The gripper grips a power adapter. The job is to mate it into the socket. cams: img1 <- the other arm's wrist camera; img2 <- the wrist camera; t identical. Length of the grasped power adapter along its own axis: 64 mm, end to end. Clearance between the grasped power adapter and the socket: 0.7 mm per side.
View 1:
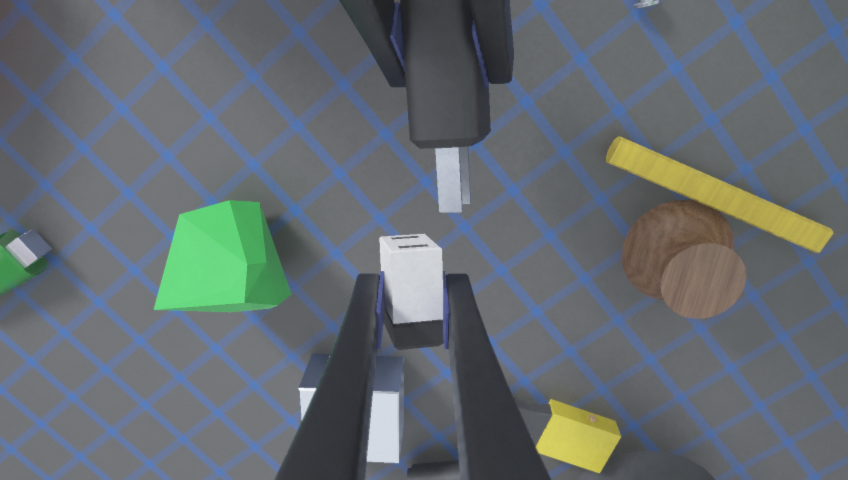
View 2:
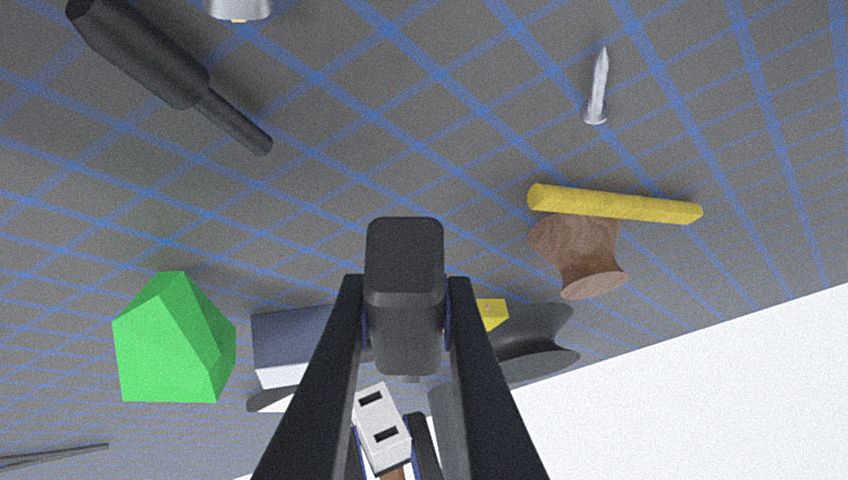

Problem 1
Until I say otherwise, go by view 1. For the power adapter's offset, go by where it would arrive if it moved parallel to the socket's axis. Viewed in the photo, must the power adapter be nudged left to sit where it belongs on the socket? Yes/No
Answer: Yes
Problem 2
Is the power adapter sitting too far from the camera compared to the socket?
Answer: Yes
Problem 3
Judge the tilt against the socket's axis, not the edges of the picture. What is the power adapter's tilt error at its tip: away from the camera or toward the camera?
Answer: The tip is off by 2° away from the camera.
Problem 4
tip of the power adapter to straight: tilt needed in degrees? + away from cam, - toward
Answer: -2°
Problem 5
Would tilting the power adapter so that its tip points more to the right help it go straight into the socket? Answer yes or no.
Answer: no
